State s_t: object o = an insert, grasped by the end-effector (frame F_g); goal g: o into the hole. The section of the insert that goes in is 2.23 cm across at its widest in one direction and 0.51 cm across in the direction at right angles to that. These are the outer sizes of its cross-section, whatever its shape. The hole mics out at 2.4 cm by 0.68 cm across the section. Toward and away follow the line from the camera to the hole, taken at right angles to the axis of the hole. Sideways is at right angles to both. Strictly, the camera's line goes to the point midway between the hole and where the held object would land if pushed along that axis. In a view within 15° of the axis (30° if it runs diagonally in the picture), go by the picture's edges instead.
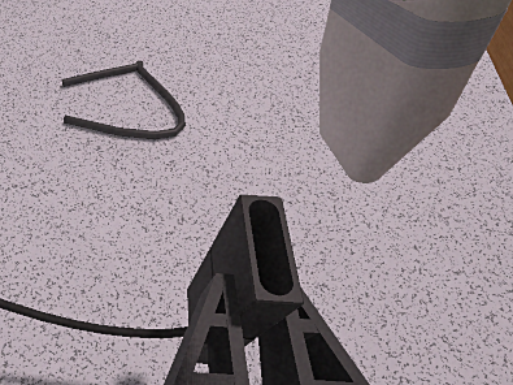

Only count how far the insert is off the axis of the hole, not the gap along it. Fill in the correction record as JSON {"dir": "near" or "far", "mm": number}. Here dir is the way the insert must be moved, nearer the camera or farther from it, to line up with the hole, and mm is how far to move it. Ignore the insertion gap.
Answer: {"dir": "far", "mm": 8}
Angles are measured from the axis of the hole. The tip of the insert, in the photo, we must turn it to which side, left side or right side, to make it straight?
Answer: left
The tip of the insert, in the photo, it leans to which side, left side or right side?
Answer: right
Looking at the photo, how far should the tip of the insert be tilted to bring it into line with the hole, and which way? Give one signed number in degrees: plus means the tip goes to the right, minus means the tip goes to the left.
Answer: -19°
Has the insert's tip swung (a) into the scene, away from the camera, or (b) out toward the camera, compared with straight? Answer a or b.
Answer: b
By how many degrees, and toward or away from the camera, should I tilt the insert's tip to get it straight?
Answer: 2 degrees, away from the camera.
